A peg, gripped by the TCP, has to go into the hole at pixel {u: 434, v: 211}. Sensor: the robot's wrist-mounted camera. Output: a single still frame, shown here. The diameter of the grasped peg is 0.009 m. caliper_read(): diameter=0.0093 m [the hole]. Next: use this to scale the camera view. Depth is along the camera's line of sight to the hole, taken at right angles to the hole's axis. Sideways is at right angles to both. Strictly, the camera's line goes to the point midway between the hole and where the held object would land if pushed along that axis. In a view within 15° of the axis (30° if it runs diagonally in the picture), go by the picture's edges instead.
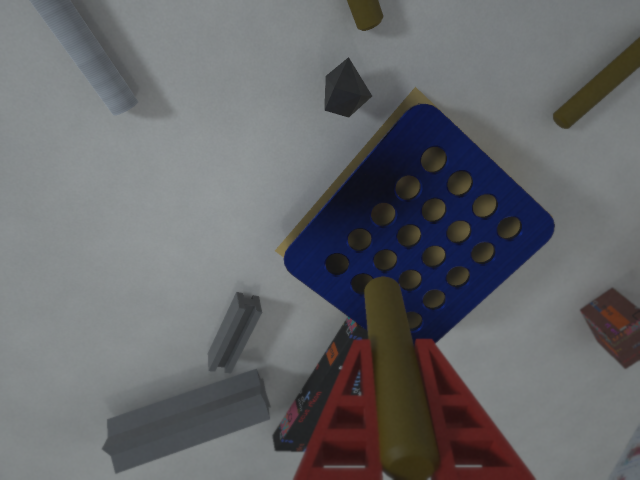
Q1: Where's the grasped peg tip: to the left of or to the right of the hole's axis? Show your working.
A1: Tip at (382, 289), hole at (434, 211)
Gap along the axis ≈ 60.2 mm
Pushed straight in, it lands at (365, 215)
Its miss has a component of 64.4 px to the left
Scale that way ≈ 2.68 px/mm
Offset = 64.4 / 2.68 = 24.0 mm
Answer: left
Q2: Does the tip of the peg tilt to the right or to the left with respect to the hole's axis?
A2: right
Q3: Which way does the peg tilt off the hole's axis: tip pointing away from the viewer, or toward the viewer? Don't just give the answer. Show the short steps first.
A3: If it were straight, the peg would be seen about 28° from end-on
It's seen about 34° from end-on
Its tail end leans 34 - 28 = 6° away from the viewer, so its tip points toward the viewer
Answer: toward
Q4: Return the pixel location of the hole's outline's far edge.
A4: (439, 221)
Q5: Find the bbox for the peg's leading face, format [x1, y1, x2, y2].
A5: [368, 278, 395, 300]
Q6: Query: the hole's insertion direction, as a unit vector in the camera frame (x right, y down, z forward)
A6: [0.01, -0.36, 0.93]
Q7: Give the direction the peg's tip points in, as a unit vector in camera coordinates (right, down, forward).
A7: [0.02, -0.46, 0.89]
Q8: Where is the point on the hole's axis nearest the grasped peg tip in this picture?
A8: (488, 282)
